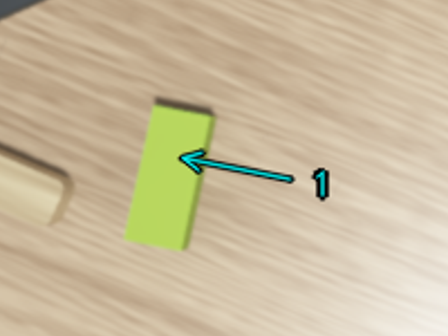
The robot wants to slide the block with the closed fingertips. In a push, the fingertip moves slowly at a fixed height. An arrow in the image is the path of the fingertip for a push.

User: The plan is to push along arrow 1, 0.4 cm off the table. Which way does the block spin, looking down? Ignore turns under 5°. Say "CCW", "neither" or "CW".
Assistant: CCW
